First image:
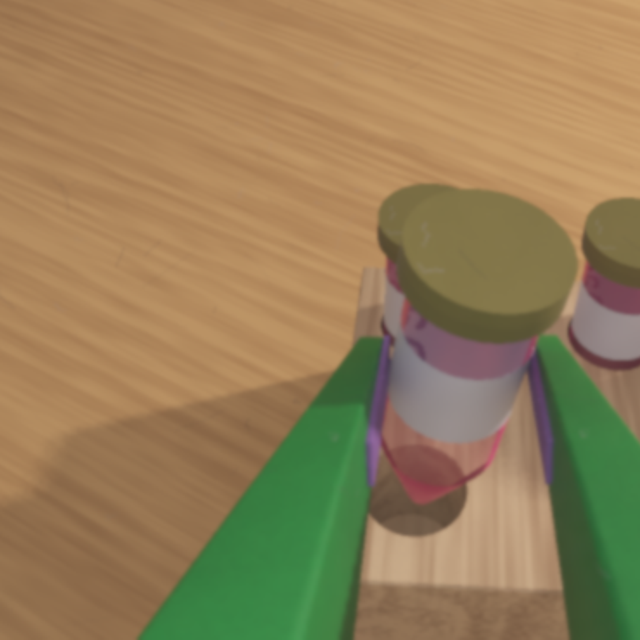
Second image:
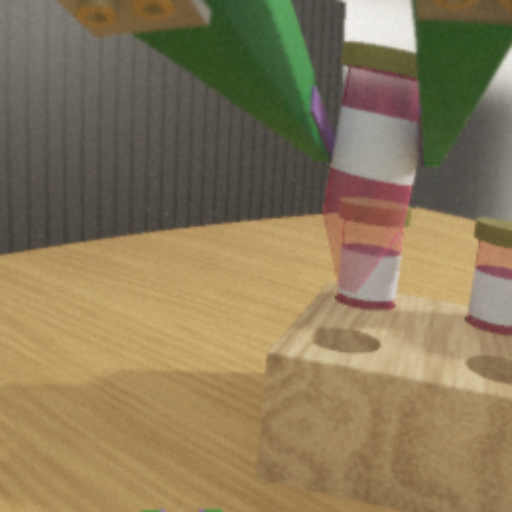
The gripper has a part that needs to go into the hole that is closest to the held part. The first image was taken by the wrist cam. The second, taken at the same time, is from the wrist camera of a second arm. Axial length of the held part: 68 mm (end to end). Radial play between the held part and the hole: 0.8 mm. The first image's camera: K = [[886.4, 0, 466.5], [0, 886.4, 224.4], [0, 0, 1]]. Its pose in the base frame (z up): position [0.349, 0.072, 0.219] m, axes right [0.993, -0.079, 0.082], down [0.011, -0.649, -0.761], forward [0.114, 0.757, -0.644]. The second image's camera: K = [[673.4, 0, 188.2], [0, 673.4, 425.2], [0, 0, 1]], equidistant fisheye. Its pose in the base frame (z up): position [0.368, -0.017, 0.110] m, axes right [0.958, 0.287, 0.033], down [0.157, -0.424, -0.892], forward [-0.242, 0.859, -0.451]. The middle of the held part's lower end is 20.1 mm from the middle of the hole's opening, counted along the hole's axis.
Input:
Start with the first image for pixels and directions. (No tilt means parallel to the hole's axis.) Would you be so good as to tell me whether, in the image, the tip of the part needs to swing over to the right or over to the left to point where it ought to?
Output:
It needs to swing 6.1° over to the right.

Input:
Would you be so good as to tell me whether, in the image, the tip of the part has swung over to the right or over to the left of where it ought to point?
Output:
It has swung 6.1° over to the left.

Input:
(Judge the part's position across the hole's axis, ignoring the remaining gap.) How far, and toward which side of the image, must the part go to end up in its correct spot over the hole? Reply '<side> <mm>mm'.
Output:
left 1.4mm

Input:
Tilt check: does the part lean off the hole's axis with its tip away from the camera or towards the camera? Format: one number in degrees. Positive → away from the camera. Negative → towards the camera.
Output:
1.1

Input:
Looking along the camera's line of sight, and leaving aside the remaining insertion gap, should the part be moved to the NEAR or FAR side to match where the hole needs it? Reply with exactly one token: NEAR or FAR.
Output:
FAR

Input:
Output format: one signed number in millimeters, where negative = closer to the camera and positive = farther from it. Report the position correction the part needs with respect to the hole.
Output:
13.7
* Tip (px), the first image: [421, 491]
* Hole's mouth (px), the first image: [415, 488]
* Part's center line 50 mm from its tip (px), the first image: [468, 327]
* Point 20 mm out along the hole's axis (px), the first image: [419, 435]
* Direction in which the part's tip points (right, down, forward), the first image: [-0.19, 0.74, 0.65]
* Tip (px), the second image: [347, 288]
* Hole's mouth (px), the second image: [343, 339]
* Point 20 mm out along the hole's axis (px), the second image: [351, 278]
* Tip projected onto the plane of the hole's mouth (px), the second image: [340, 354]
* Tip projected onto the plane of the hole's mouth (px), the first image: [416, 544]
